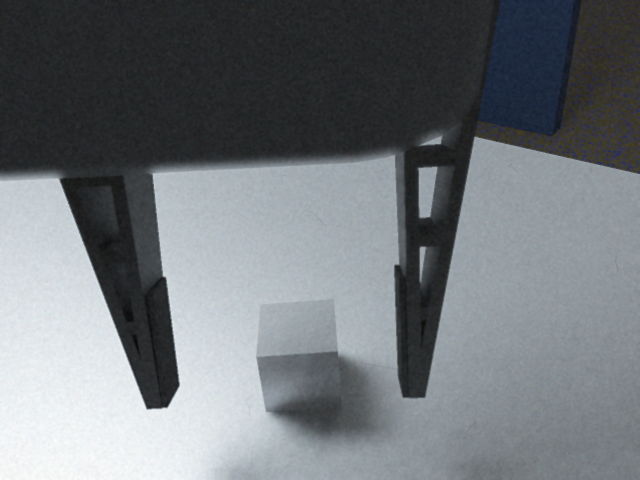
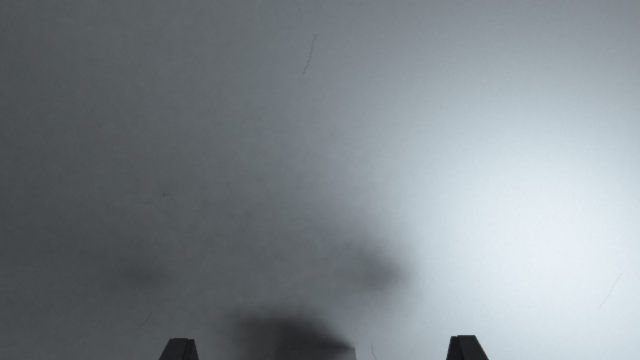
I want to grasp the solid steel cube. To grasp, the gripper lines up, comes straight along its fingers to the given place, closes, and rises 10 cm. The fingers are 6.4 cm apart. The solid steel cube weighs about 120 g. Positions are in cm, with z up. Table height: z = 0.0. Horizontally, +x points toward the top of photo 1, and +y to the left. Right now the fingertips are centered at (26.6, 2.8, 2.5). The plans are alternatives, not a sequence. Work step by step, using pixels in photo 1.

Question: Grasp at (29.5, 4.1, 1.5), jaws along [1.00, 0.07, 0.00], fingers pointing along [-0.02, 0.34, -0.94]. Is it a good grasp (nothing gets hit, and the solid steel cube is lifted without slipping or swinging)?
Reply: Open fingertips: (258, 288) and (254, 424)
Their height above the table: 1.5 cm
Way in: clear.
The fingers overlap it by 1.3 cm from their tips.
Width at the pads: 2.4 cm
Once gripped, the pads press on it head-on.
Weight: about 120 g
Center of mass: (300, 354)
The pads can hold that.
Answer: Yes

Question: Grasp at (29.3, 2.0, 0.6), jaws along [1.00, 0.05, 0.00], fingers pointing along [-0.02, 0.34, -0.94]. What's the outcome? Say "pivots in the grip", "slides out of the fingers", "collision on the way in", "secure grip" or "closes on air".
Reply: Open fingertips: (317, 307) and (327, 447)
Their height above the table: 0.6 cm
Way in: clear.
The fingers overlap it by 2.0 cm from their tips.
Width at the pads: 2.4 cm
Once gripped, the pads press on it head-on.
Weight: about 120 g
Center of mass: (300, 354)
The pads can hold that.
Answer: secure grip

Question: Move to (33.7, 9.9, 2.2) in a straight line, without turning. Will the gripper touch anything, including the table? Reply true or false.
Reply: Path of the gripper's tip: (286, 392) to (116, 267)
Height above the table: 2.5 cm to 2.2 cm
After 2.5 cm, a finger hits the solid steel cube at (336, 346).
Answer: true

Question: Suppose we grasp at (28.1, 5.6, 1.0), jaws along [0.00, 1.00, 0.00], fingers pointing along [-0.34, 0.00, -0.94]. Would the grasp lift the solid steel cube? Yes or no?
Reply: Open fingertips: (110, 396) and (308, 387)
Their height above the table: 1.0 cm
Way in: a finger hits the solid steel cube at (310, 327).
Answer: No

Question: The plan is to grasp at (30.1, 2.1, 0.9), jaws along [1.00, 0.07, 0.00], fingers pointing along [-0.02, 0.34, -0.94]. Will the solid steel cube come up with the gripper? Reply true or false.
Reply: Open fingertips: (310, 290) and (322, 421)
Their height above the table: 0.9 cm
Way in: clear.
The fingers overlap it by 1.8 cm from their tips.
Width at the pads: 2.5 cm
Once gripped, the pads press on it head-on.
Weight: about 120 g
Center of mass: (300, 354)
The pads can hold that.
Answer: true

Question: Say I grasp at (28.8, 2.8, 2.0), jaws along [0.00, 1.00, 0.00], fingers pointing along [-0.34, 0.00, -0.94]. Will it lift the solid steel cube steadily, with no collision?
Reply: Open fingertips: (192, 356) and (393, 347)
Their height above the table: 2.0 cm
Way in: clear.
The fingers overlap it by 0.8 cm from their tips.
Width at the pads: 2.4 cm
Once gripped, the pads press on it head-on.
Weight: about 120 g
Center of mass: (300, 354)
The pads can hold that.
Answer: Yes.
